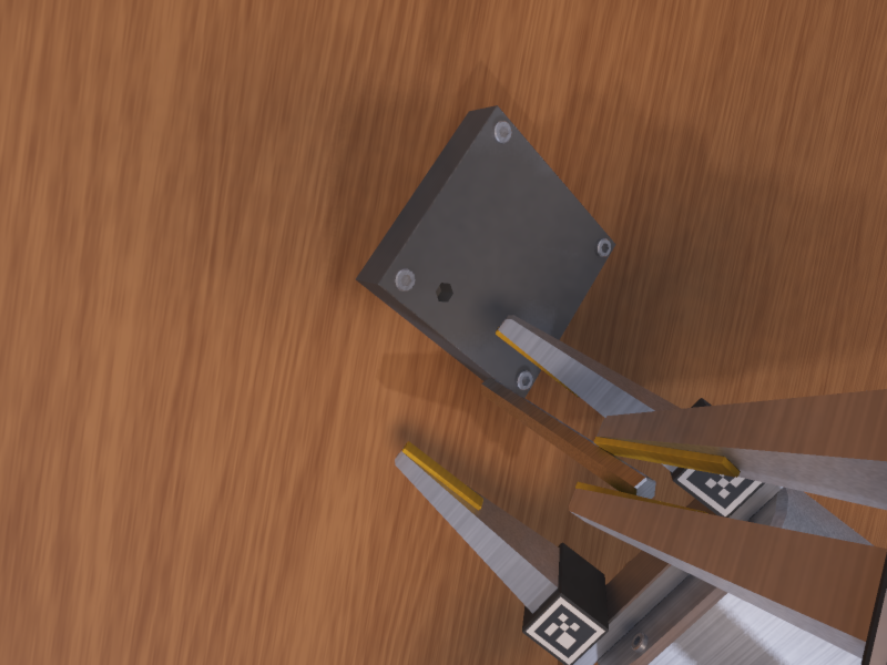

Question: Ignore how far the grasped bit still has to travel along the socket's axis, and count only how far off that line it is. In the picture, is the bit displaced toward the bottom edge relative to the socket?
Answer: Yes
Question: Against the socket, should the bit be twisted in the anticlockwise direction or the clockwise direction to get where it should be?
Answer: anticlockwise
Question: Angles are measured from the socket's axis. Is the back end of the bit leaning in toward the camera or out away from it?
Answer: toward
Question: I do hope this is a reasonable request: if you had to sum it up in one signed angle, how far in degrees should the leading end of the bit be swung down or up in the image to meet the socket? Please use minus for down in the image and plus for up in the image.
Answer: -7°
